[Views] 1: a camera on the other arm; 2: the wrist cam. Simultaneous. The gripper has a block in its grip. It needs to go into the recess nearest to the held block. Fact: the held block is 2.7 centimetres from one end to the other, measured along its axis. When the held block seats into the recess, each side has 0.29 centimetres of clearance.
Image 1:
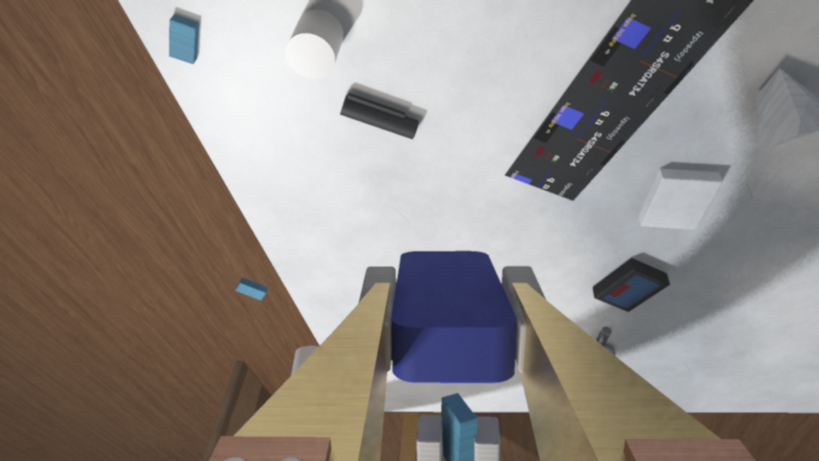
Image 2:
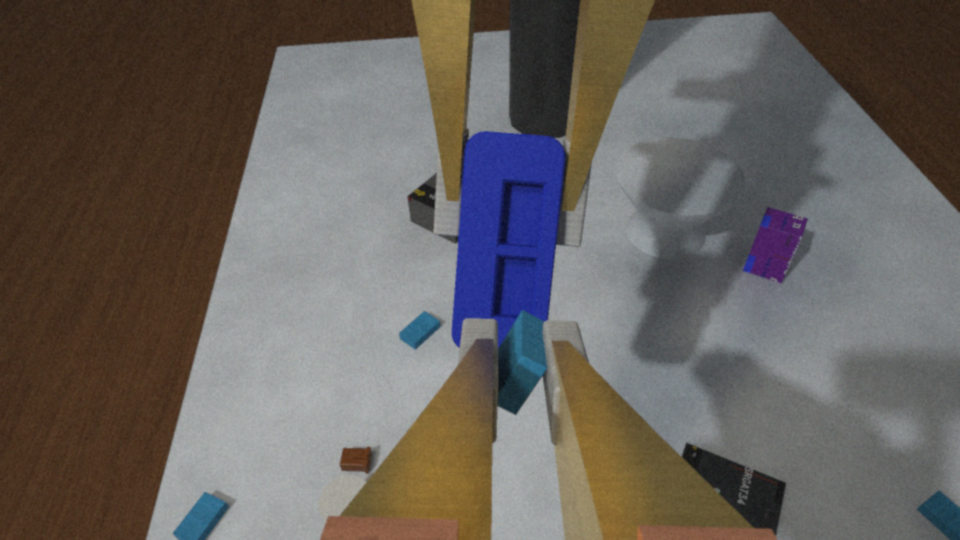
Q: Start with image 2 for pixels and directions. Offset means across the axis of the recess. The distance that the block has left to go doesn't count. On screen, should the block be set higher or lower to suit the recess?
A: higher

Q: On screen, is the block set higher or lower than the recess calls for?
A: lower

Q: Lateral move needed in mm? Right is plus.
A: -0.9 mm

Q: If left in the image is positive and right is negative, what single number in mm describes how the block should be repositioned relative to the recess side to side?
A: +0.9 mm

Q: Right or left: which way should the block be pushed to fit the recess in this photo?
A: It should be pushed to the left.

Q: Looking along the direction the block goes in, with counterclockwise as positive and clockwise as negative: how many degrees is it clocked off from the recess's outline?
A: -24°

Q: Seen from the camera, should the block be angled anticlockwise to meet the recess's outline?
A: Yes

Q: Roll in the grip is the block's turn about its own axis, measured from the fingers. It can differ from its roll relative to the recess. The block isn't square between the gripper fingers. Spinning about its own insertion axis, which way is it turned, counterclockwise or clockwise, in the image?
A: clockwise

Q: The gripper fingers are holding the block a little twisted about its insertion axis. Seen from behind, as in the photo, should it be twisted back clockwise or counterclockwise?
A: Counterclockwise

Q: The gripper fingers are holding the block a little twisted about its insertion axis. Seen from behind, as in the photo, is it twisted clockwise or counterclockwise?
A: Clockwise

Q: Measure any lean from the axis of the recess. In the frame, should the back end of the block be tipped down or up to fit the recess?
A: up

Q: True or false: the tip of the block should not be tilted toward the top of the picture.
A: True

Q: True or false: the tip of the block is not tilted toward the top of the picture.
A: False

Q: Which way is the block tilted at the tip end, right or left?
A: Right

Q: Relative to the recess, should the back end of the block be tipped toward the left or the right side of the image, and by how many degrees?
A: Toward the right side, 2 degrees
